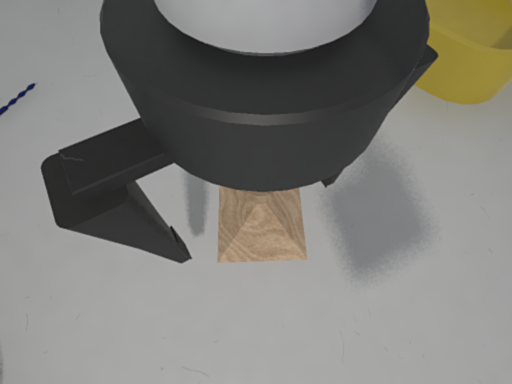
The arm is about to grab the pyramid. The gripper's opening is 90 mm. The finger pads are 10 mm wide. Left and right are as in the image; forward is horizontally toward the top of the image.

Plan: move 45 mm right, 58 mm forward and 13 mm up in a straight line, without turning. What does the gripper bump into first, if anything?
Nothing
